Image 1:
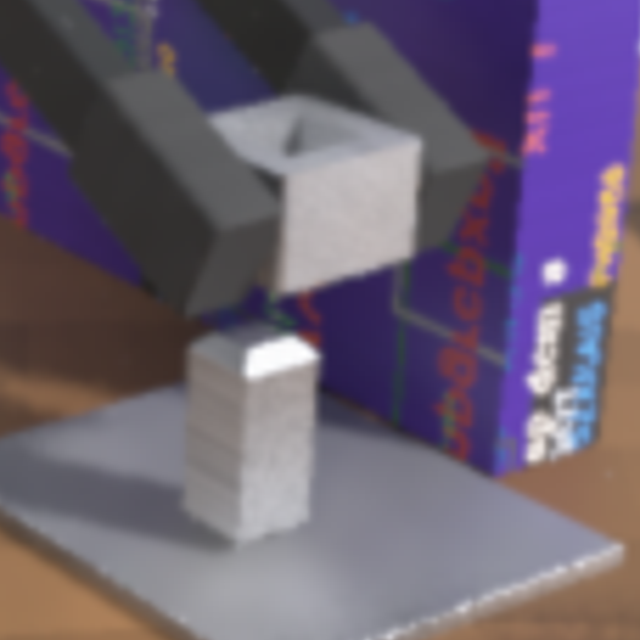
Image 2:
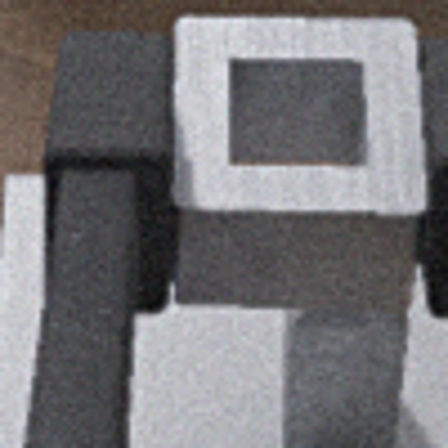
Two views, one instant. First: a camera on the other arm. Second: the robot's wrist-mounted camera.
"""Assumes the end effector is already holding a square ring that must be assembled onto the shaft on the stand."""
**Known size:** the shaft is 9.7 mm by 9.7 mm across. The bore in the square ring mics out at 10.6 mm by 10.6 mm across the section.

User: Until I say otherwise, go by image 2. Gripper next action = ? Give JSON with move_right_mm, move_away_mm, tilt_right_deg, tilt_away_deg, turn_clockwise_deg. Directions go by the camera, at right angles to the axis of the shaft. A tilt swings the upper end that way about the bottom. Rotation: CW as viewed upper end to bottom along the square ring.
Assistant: {"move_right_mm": 5.1, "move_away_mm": 1.2, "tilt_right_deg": 0, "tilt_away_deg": 0, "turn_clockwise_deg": 0}
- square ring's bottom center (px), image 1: (289, 250)
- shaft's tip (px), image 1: (253, 335)
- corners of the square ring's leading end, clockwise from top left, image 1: (165, 243), (299, 206), (415, 257), (279, 297)
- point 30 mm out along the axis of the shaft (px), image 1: (266, 61)
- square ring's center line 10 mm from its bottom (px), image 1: (294, 160)
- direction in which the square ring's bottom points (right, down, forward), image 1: [0.01, 0.89, 0.46]
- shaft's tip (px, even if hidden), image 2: (349, 267)
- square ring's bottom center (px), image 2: (290, 213)
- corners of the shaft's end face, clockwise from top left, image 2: (312, 237), (384, 238), (387, 297), (314, 296)
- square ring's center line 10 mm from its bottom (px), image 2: (296, 135)
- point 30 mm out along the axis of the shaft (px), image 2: (371, 28)
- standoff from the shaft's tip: 8.2 mm
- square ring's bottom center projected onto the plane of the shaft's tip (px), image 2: (286, 273)
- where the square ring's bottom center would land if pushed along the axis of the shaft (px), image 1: (285, 322)
